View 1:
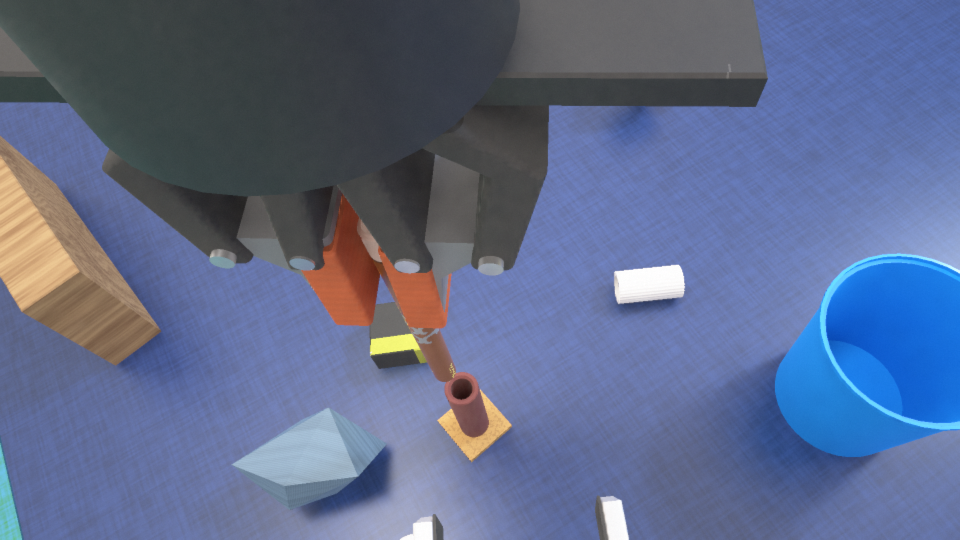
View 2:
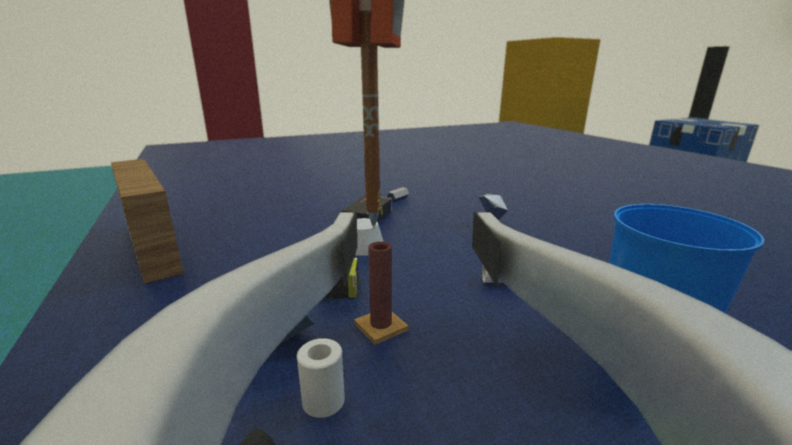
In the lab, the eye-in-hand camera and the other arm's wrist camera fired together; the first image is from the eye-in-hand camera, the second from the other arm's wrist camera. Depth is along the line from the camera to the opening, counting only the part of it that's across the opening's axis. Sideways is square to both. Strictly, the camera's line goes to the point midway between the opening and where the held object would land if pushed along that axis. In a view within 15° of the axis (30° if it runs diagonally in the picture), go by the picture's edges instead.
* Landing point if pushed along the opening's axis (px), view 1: (452, 388)
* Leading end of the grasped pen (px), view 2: (373, 229)

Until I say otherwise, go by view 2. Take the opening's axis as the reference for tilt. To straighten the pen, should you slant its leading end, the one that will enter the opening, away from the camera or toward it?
toward
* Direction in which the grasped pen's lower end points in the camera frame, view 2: [0.00, 0.92, 0.40]
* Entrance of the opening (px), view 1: (461, 388)

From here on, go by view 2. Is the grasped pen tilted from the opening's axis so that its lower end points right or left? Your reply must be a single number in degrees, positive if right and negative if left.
0
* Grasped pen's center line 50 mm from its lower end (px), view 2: (371, 135)
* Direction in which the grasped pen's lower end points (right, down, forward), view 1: [0.08, 0.42, 0.90]

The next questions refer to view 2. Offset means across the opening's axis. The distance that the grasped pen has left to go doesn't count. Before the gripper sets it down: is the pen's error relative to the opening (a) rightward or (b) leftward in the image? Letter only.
b
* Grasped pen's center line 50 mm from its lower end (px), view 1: (426, 332)
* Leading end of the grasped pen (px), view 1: (449, 380)
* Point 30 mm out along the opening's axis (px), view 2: (379, 193)
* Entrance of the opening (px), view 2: (380, 245)
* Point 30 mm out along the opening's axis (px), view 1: (451, 360)
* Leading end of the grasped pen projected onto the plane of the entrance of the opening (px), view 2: (374, 245)
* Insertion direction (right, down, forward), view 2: [0.00, 0.93, 0.37]

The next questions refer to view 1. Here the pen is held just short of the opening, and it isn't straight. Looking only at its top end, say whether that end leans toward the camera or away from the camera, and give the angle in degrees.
Toward the camera, 2°

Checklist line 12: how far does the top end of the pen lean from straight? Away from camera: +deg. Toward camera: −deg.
-2°
